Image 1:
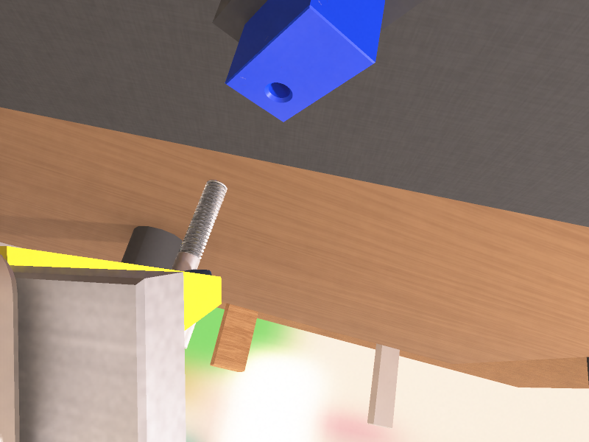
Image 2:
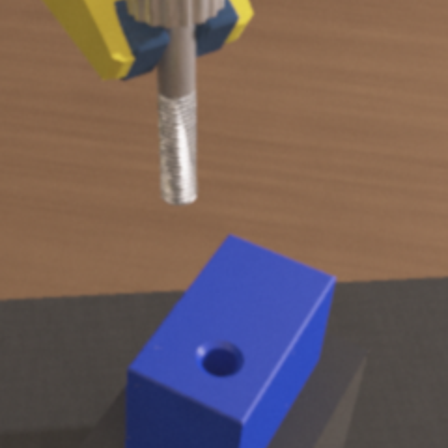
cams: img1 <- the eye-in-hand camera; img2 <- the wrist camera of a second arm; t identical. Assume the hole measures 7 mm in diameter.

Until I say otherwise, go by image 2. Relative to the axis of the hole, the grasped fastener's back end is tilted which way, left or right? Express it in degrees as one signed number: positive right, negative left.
-4

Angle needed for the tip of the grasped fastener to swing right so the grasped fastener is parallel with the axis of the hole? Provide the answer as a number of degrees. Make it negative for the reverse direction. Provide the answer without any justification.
-4

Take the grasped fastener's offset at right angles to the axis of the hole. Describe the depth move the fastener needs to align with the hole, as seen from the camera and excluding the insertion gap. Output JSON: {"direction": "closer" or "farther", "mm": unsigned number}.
{"direction": "closer", "mm": 2.4}

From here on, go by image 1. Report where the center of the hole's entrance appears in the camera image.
(278, 92)

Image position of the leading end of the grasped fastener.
(217, 185)

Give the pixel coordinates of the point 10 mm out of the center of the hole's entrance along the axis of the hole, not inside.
(271, 117)

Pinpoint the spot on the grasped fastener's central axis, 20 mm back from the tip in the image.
(191, 250)

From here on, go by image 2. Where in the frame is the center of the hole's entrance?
(219, 358)

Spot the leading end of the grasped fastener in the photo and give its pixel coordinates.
(178, 194)

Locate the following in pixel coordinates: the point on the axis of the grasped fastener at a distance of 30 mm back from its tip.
(175, 41)

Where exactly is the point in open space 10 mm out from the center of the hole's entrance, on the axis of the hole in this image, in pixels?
(223, 324)

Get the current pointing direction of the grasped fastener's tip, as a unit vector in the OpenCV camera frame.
[0.05, 0.74, 0.67]

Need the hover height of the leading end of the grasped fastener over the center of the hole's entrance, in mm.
38.8 mm

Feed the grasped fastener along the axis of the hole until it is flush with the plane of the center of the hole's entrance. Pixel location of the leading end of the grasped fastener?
(169, 344)

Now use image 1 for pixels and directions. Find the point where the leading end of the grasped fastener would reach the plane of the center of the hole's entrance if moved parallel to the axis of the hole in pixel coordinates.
(250, 77)
